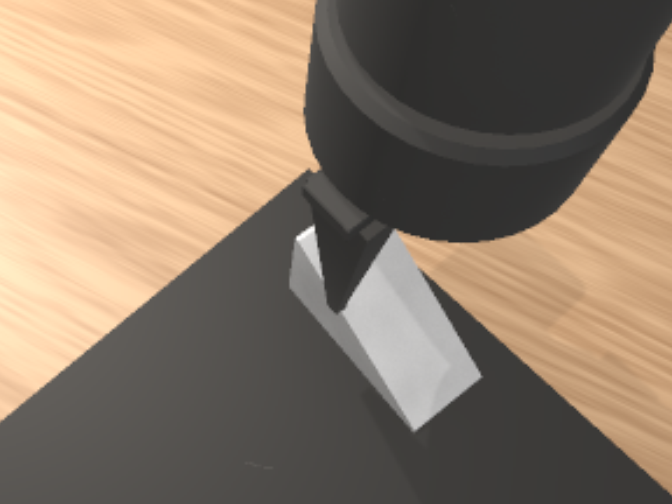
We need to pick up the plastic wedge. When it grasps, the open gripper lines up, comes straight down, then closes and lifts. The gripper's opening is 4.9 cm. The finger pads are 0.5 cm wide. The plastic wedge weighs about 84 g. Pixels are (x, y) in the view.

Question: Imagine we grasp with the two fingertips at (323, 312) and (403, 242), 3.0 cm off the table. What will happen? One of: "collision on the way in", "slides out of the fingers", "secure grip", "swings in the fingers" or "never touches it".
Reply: secure grip
